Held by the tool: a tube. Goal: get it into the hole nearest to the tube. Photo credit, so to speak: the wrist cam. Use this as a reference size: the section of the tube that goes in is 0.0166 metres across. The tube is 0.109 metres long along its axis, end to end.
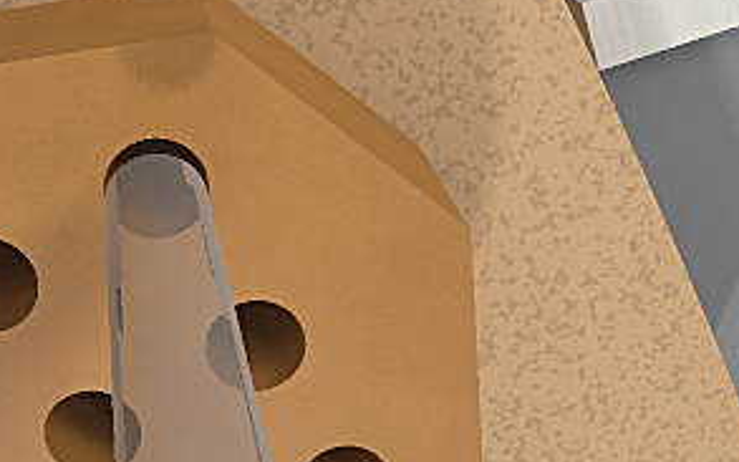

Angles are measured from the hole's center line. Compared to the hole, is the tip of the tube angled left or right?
Left.
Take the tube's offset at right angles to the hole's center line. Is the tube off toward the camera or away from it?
toward
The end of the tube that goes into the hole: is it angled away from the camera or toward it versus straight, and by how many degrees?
Toward the camera, 2°
